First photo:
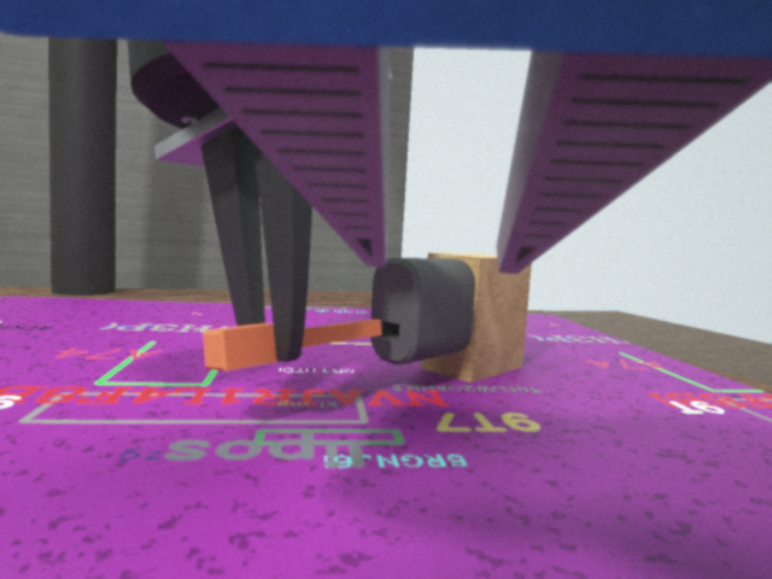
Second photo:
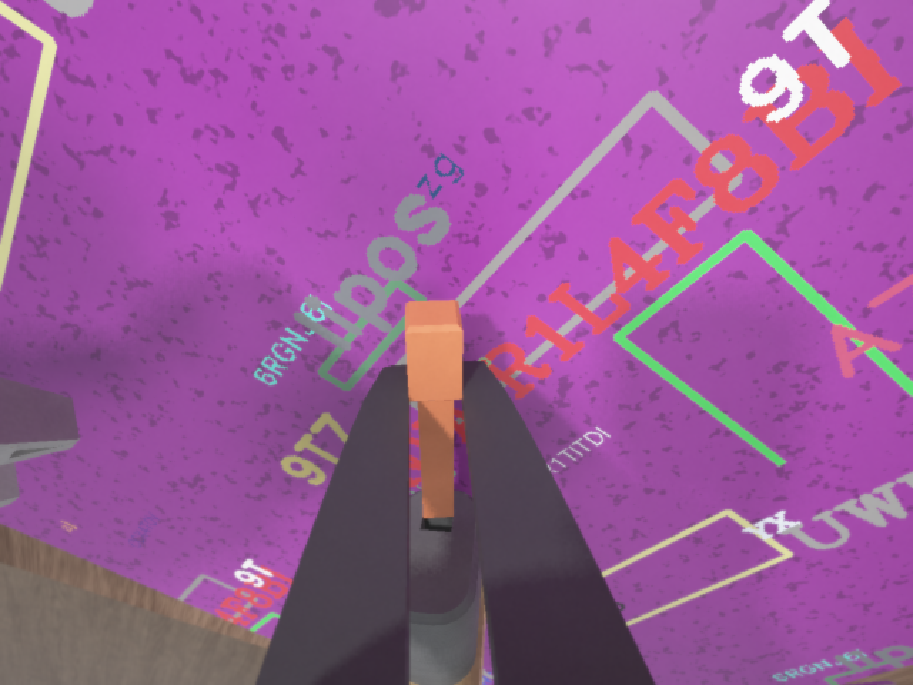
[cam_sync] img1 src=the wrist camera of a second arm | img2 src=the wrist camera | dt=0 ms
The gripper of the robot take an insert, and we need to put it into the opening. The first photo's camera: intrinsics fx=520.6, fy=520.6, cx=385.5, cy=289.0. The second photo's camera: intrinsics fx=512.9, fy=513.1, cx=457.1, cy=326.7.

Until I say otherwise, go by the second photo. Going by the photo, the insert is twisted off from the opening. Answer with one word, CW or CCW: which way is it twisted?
CCW

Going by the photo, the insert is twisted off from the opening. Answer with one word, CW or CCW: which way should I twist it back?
CW

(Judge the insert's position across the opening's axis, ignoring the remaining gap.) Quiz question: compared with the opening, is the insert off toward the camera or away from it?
Toward it

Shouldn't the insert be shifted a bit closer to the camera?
No

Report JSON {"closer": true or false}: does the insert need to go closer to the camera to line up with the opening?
{"closer": false}
